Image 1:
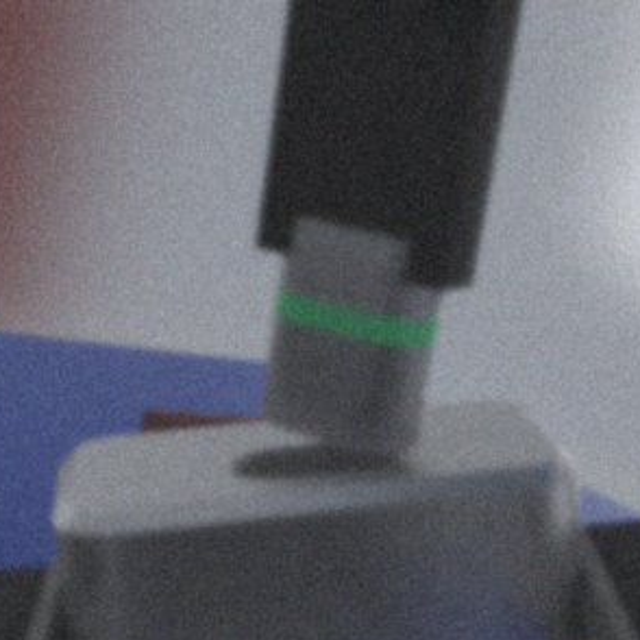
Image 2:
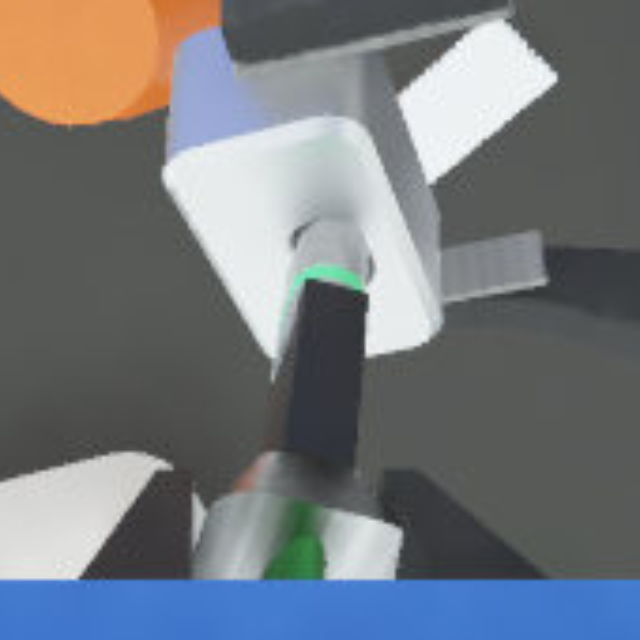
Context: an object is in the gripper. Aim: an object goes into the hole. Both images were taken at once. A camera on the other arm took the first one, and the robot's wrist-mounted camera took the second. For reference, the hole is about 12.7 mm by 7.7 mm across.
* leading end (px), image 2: (326, 263)
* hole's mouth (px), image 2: (333, 260)
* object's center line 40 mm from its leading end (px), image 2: (292, 549)
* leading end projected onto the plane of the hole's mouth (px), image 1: (339, 456)
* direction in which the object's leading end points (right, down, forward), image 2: [0.13, -0.75, 0.65]
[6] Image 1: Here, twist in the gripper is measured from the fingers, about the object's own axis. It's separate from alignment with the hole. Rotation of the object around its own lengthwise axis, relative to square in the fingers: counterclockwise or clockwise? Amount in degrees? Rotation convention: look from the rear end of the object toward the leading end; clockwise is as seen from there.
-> clockwise, 12.2°
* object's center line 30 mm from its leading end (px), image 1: (402, 19)
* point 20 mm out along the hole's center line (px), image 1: (292, 190)
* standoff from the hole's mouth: 1.9 mm
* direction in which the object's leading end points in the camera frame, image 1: [-0.17, 0.94, 0.30]
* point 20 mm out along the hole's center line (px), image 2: (333, 414)
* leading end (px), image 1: (337, 432)
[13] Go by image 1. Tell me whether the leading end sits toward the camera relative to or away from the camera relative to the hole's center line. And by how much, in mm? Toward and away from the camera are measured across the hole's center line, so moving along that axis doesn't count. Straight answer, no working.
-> away, 0.4 mm
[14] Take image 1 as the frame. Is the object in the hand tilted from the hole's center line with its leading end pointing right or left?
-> left
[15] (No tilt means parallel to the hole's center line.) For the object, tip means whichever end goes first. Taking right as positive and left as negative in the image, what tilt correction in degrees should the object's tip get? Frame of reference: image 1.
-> 13.0°
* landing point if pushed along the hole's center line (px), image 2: (326, 249)
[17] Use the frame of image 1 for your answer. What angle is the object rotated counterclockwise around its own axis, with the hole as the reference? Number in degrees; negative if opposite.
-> -33.1
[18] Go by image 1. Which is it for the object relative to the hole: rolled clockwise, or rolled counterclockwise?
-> clockwise
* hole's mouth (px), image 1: (315, 459)
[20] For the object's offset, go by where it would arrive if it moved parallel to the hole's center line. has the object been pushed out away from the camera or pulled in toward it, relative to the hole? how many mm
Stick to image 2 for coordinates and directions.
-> pulled in toward the camera, 1.8 mm
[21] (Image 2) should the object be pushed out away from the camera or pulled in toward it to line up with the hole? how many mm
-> pushed out away from the camera, 1.8 mm
